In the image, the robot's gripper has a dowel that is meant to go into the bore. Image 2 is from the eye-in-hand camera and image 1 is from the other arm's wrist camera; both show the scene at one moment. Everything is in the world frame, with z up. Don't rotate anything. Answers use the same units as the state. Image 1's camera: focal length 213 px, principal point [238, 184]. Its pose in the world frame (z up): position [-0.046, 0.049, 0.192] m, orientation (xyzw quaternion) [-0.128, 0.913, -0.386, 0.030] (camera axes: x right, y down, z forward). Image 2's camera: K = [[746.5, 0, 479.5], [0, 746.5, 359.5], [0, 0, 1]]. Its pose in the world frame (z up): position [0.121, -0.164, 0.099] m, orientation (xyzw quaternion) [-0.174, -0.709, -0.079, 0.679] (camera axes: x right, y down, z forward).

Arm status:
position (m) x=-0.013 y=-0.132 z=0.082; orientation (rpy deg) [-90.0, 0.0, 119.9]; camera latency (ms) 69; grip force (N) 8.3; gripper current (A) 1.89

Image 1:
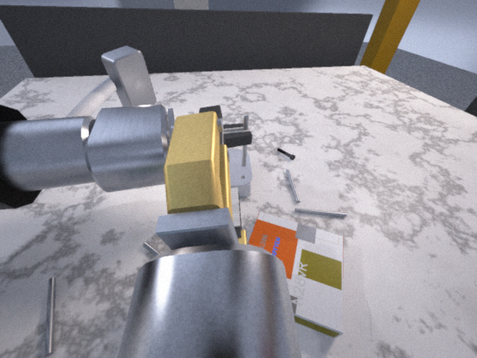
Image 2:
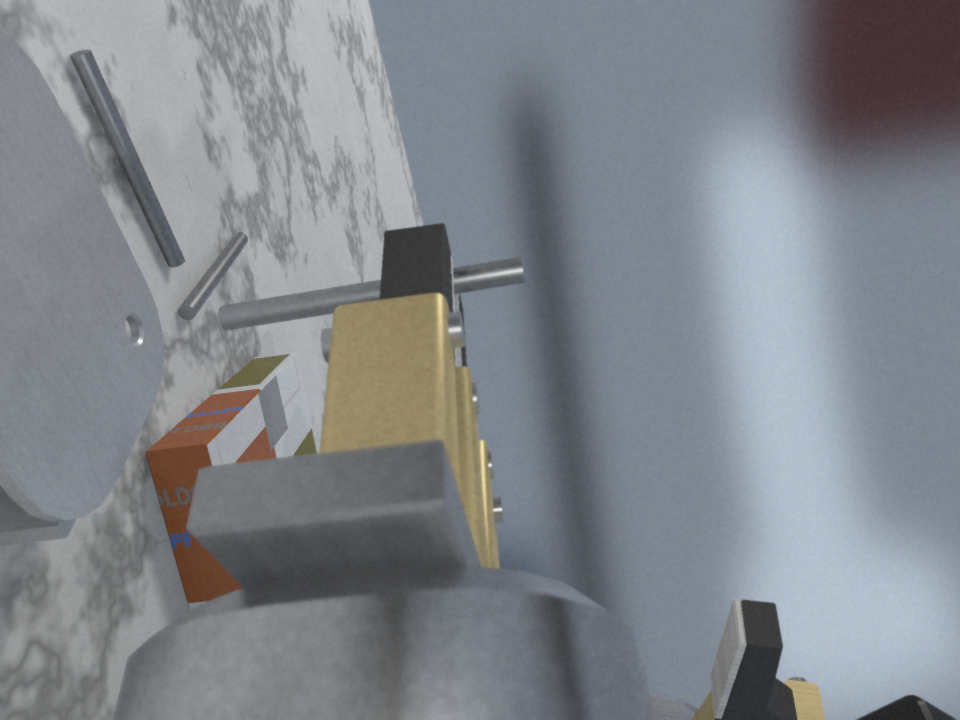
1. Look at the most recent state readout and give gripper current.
1.89 A
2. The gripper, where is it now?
x=-0.013 y=-0.132 z=0.082
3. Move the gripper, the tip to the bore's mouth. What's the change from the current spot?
x=0.000 y=0.000 z=-0.017
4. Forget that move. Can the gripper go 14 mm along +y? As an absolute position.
x=-0.013 y=-0.118 z=0.082
